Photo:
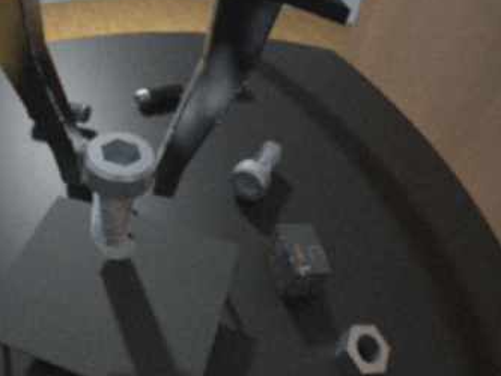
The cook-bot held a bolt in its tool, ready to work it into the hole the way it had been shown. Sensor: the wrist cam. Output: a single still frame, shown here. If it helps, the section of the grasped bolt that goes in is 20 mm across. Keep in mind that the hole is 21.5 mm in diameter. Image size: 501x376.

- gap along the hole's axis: 0.011 m
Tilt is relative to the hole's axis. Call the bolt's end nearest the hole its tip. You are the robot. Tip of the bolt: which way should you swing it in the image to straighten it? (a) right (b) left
a
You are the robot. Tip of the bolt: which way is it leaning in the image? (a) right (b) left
b
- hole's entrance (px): (118, 244)
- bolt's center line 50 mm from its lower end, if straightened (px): (102, 164)
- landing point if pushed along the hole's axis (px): (110, 246)
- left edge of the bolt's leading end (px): (92, 234)
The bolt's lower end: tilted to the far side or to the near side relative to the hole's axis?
far side
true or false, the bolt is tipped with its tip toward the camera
false
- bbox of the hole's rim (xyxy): [99, 230, 136, 259]
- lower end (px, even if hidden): (109, 234)
